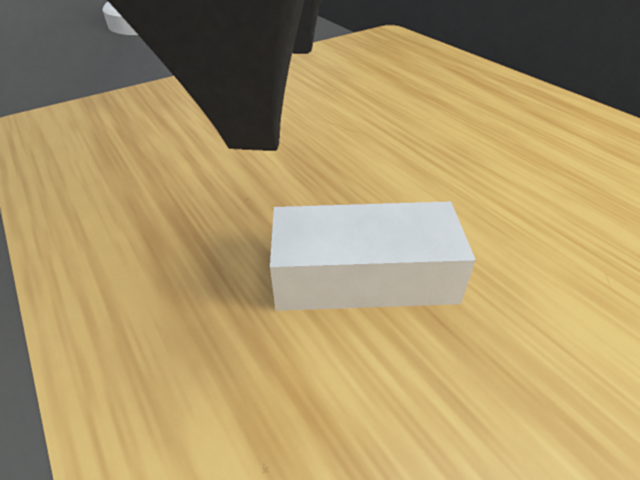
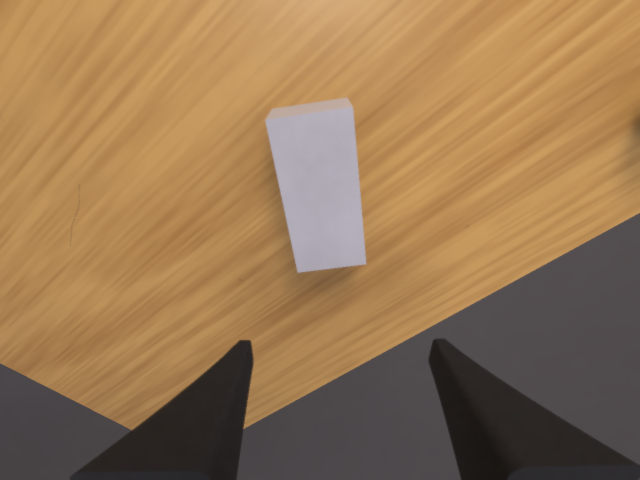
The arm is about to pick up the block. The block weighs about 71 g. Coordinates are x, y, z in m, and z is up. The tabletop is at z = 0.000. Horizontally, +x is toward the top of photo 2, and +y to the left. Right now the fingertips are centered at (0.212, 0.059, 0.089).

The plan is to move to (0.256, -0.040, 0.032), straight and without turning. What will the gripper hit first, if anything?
Nothing

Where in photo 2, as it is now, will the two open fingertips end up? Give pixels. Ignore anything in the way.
(484, 178) and (628, 178)
